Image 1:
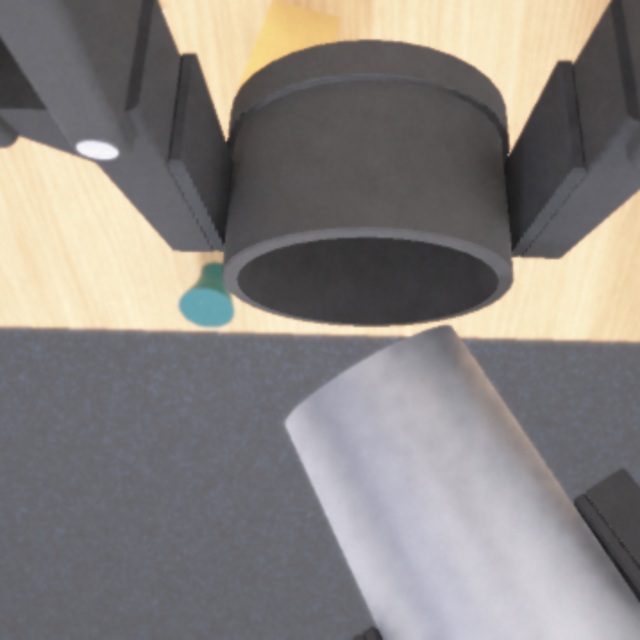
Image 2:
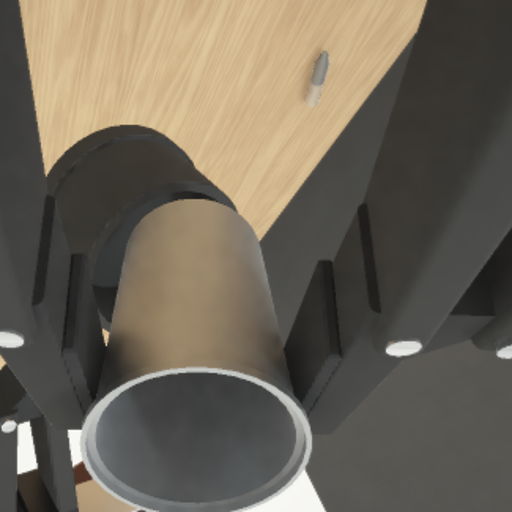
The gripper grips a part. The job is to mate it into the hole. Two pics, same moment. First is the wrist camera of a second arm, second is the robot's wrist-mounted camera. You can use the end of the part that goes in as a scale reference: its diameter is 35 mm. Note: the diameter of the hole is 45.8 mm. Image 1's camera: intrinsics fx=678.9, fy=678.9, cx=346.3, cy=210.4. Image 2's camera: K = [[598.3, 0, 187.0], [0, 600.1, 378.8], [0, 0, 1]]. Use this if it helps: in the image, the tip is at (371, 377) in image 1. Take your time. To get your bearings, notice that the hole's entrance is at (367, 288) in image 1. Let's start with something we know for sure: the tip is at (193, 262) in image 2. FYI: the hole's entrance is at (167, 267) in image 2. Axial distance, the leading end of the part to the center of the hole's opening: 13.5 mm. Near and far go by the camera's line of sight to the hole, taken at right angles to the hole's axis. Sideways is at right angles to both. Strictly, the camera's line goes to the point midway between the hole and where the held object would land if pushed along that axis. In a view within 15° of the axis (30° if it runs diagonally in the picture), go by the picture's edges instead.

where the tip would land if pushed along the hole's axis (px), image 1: (371, 305)
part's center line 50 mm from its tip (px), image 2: (195, 401)
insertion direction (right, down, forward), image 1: [0.02, -0.90, 0.43]
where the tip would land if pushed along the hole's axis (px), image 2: (168, 235)
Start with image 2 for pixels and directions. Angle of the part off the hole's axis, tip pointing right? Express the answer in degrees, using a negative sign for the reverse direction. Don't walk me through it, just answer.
22
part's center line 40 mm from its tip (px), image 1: (495, 597)
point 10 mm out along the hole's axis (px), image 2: (184, 287)
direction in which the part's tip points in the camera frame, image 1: [-0.48, -0.79, 0.38]
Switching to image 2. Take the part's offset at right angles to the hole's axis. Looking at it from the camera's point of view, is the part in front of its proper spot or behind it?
front
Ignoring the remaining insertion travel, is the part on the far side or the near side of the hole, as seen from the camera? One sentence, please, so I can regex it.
It is on the near side.
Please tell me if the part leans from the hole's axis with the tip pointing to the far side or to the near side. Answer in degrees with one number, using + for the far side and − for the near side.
21
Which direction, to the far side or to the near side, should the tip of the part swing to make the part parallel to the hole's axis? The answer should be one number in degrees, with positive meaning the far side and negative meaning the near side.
-21
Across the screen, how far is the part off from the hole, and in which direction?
6.0 mm to the right
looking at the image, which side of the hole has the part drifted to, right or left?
right
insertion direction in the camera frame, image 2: [-0.49, -0.64, 0.59]
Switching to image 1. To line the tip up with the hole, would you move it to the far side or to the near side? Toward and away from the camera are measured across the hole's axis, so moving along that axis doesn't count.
near side
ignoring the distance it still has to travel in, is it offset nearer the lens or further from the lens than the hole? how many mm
further from the lens, 10.3 mm
